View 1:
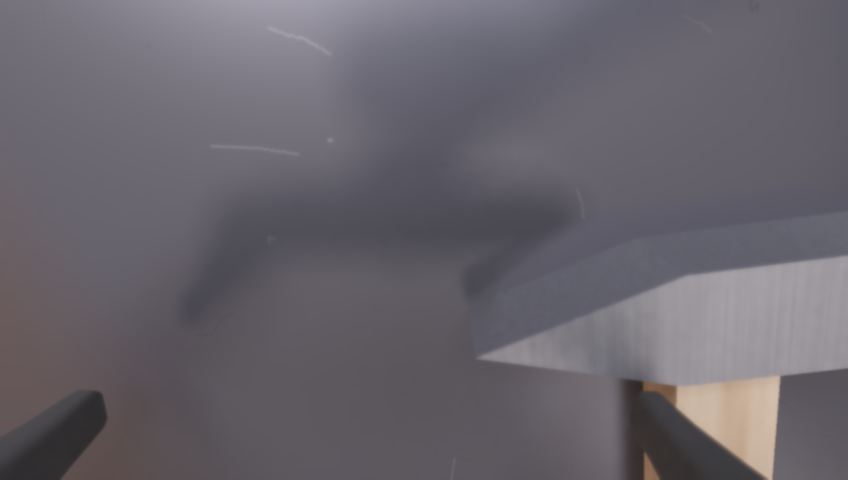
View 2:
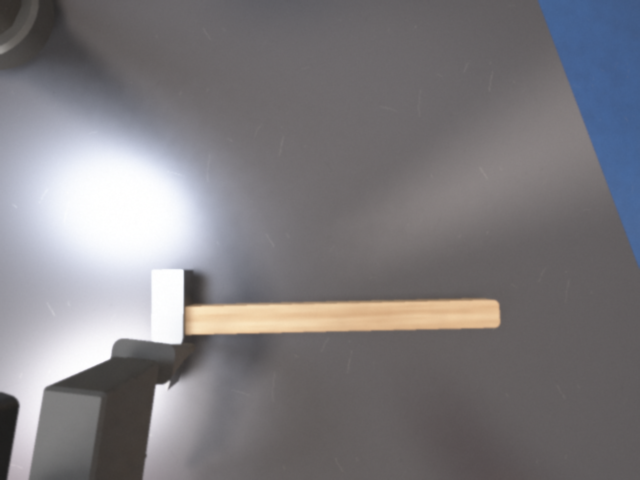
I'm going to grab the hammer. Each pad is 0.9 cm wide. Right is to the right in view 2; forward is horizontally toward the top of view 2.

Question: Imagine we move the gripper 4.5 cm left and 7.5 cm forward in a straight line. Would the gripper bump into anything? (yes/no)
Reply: yes
